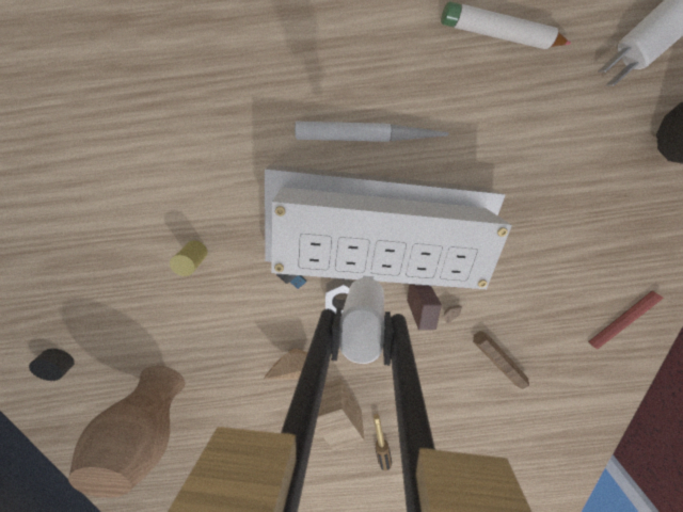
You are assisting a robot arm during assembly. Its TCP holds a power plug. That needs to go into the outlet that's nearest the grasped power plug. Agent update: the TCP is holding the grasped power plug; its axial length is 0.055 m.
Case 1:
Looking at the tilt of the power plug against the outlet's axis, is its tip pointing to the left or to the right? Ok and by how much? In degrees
Right, 7 degrees

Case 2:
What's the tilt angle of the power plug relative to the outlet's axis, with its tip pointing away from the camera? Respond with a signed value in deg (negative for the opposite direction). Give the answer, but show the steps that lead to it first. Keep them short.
If it were straight, the power plug would be seen about 35° from end-on
It's seen about 21° from end-on
Its rear end leans 35 - 21 = 14° nearer to the camera, so its tip points further from the camera
Answer: 14

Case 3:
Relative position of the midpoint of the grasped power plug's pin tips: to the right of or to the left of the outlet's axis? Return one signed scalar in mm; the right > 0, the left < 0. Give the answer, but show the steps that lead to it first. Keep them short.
Tip at (367, 287), outlet at (351, 255)
Gap along the axis ≈ 42.1 mm
Pushed straight in, it lands at (360, 254)
Its miss has a component of 8.9 px to the right
Scale that way ≈ 1.4 px/mm
Offset = 8.9 / 1.4 = 6.4 mm
Answer: 6.4

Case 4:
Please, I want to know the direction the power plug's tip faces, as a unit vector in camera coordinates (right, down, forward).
[0.13, -0.24, 0.96]

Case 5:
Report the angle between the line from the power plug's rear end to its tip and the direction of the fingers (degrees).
3 degrees

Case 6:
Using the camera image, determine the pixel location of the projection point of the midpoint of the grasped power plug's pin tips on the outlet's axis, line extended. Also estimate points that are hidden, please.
(356, 288)
